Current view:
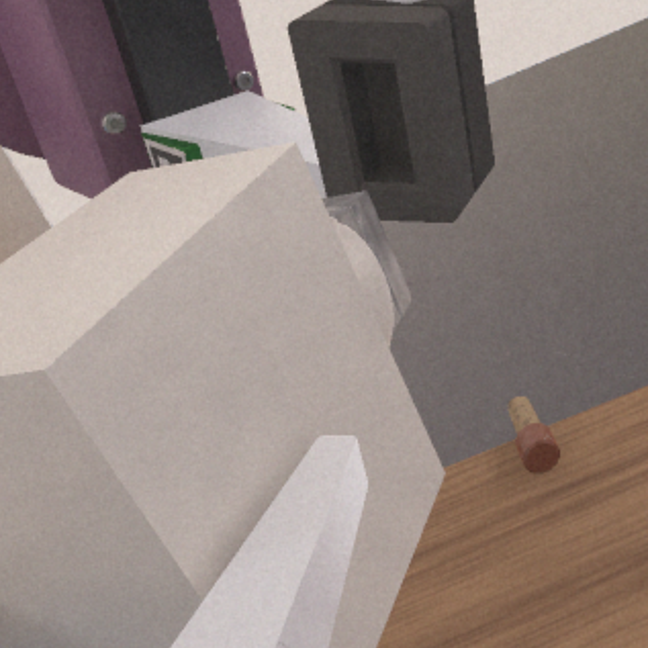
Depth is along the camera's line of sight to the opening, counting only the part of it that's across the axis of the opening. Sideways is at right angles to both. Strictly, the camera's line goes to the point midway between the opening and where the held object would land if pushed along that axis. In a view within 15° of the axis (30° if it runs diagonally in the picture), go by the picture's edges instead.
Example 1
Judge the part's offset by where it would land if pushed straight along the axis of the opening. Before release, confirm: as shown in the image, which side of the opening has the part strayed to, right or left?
Right

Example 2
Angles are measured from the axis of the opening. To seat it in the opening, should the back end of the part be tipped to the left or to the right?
left

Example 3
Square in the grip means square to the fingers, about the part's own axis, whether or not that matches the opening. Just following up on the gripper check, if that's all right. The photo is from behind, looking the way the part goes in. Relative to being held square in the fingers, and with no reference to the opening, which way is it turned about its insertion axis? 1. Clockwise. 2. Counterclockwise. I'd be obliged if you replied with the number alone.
2

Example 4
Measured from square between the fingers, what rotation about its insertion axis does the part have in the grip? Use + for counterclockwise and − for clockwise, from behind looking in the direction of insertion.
11°

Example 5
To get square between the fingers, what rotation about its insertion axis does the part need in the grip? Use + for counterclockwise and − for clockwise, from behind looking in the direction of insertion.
-11°

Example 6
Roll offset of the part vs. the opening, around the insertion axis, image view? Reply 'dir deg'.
ccw 11

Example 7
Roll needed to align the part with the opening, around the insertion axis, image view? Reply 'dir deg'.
cw 11

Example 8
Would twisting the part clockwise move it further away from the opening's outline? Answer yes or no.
No

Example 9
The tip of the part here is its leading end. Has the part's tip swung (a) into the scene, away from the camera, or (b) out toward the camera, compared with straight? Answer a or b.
a

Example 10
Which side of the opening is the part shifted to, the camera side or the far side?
The far side, 12.8 mm.

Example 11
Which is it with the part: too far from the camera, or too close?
Too far from the camera, 12.8 mm.

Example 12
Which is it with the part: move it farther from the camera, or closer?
Move it closer to the camera, 12.8 mm.
